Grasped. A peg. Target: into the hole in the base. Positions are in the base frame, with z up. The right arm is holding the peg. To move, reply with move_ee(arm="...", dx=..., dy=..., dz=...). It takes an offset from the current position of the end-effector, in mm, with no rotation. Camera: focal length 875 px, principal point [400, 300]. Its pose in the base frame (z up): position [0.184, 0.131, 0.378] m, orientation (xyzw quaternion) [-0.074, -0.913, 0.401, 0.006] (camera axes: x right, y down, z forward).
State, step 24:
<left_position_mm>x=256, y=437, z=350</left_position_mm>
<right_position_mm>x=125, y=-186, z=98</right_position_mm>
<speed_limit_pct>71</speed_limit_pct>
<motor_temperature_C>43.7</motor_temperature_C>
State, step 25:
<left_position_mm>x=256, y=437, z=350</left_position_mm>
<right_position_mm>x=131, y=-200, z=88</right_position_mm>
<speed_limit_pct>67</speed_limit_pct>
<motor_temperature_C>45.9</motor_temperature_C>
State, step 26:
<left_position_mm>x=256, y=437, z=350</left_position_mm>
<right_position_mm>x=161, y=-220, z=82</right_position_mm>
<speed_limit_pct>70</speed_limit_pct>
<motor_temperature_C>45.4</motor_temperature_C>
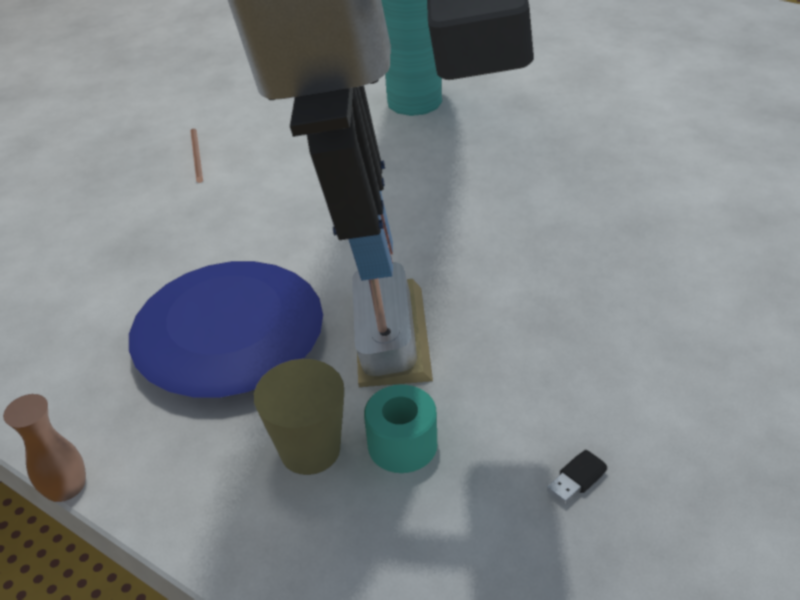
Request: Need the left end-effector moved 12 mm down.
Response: move_ee(arm="left", dx=0, dy=0, dz=-12)

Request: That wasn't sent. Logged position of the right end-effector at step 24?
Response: x=125, y=-186, z=98

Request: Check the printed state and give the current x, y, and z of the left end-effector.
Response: x=256, y=437, z=350

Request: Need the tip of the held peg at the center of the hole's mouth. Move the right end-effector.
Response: move_ee(arm="right", dx=-1, dy=3, dz=0)
